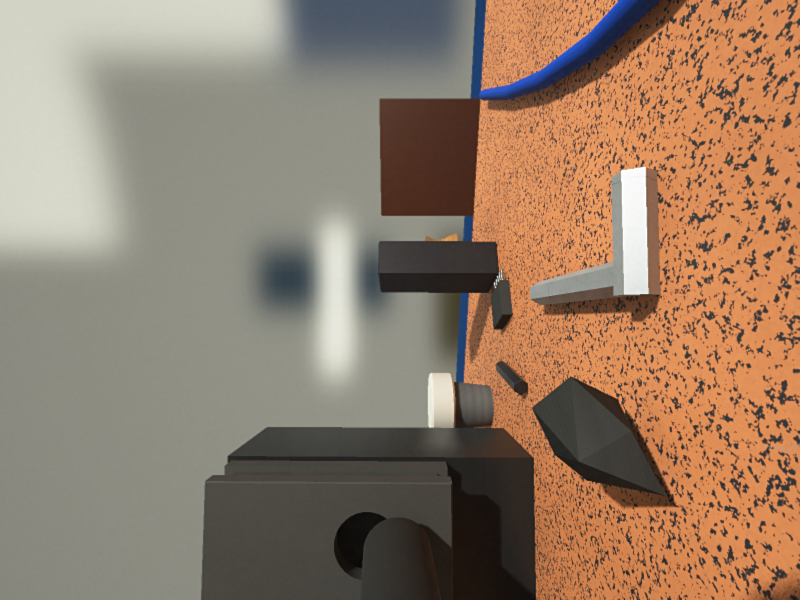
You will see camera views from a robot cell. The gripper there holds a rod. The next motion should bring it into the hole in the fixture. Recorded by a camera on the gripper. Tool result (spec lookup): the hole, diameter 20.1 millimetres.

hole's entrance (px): (366, 546)
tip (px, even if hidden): (397, 546)
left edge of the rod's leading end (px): (369, 544)
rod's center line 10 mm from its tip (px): (398, 569)
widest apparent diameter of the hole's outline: 69 px
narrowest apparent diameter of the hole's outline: 66 px
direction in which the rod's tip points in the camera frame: [-0.04, -0.04, 1.00]
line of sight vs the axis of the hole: 27 degrees
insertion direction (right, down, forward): [0.01, 0.07, 1.00]
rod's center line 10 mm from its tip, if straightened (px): (396, 565)
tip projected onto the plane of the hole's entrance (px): (397, 542)
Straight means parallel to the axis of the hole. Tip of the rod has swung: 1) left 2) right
1
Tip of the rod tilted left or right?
Left
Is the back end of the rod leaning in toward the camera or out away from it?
away
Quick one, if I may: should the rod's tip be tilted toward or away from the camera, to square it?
Away
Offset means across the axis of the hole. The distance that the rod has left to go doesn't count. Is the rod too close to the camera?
Yes.
